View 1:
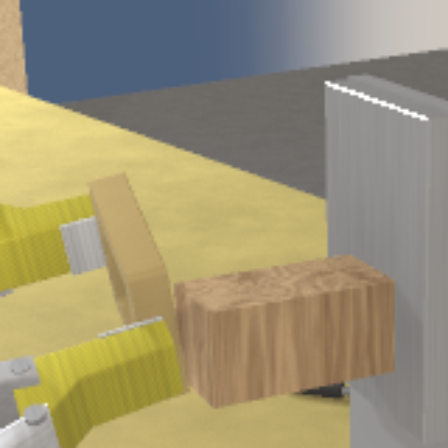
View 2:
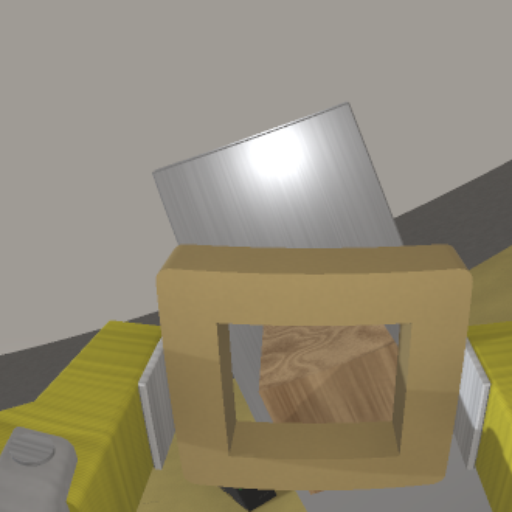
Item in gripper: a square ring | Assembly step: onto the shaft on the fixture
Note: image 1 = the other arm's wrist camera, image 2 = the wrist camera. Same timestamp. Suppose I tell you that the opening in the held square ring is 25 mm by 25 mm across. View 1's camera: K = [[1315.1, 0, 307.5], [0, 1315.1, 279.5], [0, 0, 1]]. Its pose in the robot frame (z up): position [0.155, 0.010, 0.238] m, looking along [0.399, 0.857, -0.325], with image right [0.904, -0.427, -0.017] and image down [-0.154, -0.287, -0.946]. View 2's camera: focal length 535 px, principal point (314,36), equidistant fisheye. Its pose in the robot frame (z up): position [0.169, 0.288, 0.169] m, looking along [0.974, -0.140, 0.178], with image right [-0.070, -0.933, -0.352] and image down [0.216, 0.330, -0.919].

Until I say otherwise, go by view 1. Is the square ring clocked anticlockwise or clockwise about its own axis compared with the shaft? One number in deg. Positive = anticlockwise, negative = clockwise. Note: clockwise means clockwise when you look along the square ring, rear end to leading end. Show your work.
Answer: Across its leading end, its midline runs from (143,216) to (168,341)
Matched to the shaft, that would run from (137,203) to (175,356)
So it's rolled about 20° clockwise
Answer: -20
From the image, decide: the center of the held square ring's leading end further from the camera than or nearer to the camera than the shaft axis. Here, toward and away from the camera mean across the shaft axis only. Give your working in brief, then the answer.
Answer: View 1: leading end at (156,281), shaft at (193,344)
View 2: leading end at (314,364), shaft at (352,424)
Let g be the gap along the axis, d the offset away from view 1's camera, and s the offset downward in view 1
s ≈ -16.5 mm
In view 1 it looks 5.9 mm out along the axis: 0.95 g + 0.31 d + 0.01 s = 5.9
In view 2 it looks -2.9 mm across the axis (right is positive): -0.89 d + 0.46 s = -2.9
Solving: g = 8.1 mm, d = -5.3 mm
Answer: Nearer
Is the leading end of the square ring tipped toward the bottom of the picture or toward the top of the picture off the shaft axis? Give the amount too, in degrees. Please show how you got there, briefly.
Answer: Leading end at (156,281)
10 mm back along its center line: (116,293)
If it were straight, that would be at (116,288)
The difference has a component of 4.9 px toward the bottom of the picture
At about 4.23 px/mm, that's 4.9 / 4.23 = 1.2 mm
Its rear end leans asin(1.2 / 10) = 7° that way, so its leading end points toward the top of the picture
Answer: 7° up
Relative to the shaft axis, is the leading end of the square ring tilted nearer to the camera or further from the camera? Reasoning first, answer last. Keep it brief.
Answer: If it were straight, the square ring would be seen about 73° from end-on
It's seen about 84° from end-on
Its rear end leans 84 - 73 = 11° further from the camera, so its leading end points nearer to the camera
Answer: Nearer
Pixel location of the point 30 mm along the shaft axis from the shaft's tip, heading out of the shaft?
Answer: (73,366)
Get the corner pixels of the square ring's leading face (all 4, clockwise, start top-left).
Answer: (122,168), (167,269), (191,395), (147,291)
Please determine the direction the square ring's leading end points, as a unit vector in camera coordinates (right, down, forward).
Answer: [0.94, -0.28, 0.21]
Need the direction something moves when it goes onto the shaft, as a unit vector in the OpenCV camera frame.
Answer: [0.90, -0.15, 0.40]
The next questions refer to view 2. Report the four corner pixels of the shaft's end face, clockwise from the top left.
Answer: (258,392), (395,342), (438,447), (310,494)
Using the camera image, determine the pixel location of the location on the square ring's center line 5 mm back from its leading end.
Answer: (314,383)
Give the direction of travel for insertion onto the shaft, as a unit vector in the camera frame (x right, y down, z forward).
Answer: [-0.07, 0.22, 0.97]
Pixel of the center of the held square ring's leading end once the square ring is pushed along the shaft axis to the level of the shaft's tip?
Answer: (310,346)
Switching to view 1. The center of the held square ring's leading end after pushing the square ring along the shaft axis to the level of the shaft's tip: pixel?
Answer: (188,276)
